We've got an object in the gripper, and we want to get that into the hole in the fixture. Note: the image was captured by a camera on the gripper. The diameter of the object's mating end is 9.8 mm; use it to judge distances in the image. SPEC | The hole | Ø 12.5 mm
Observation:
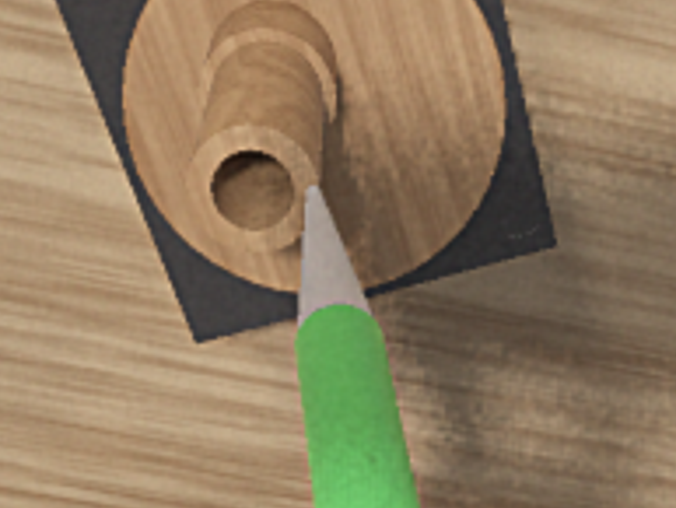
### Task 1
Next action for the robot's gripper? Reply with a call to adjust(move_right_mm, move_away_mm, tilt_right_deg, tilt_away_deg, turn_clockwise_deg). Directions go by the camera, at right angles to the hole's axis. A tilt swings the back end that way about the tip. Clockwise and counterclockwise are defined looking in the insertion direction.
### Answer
adjust(-8.7, 6.1, -6, -2, 0)
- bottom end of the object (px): (313, 192)
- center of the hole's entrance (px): (252, 190)
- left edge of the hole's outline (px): (210, 184)
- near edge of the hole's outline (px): (256, 150)
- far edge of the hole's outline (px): (248, 230)
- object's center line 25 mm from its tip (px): (327, 275)
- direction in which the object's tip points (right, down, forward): [-0.12, -0.64, 0.76]
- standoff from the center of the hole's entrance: 12.9 mm
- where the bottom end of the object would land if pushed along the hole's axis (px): (315, 159)
